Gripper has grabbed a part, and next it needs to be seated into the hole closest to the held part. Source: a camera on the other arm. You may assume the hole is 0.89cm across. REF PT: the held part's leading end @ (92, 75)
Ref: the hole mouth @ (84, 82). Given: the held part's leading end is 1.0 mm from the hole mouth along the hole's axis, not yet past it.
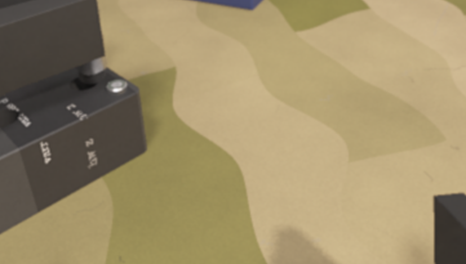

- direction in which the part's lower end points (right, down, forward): [-0.01, 0.74, 0.67]
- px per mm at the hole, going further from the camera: 1.6
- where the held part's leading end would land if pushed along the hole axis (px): (93, 77)
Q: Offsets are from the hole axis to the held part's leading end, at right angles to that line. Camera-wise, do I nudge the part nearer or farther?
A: nearer
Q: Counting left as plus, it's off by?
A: -3 mm
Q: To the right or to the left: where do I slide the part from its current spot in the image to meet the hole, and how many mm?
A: To the left, 3 mm
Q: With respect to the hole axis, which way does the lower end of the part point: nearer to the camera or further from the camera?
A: further
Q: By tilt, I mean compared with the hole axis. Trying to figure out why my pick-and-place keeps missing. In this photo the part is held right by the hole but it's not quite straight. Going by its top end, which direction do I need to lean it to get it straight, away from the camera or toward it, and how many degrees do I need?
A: Away from the camera, 12.1°
